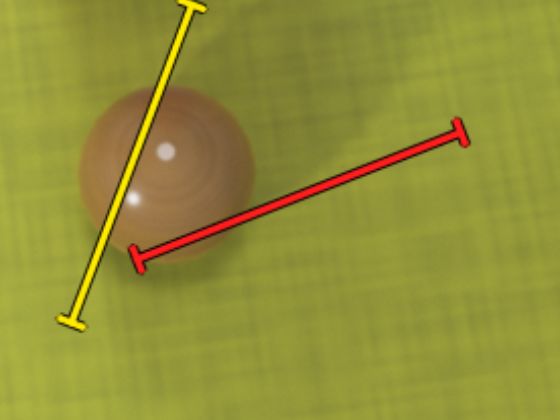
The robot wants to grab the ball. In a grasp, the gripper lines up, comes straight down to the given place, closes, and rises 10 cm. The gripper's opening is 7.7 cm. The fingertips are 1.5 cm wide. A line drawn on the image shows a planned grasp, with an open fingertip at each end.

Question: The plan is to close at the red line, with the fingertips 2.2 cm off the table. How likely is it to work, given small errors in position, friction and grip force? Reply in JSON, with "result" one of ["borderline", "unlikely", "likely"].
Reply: {"result": "unlikely"}
